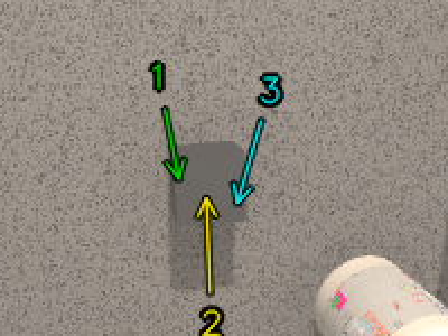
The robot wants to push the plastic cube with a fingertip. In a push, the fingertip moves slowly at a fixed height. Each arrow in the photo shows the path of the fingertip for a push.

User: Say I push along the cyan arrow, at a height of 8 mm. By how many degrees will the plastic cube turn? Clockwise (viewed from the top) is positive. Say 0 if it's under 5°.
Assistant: 11

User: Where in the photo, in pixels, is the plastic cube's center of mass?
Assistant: (206, 181)

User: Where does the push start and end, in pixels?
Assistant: From (261, 120) to (237, 203)
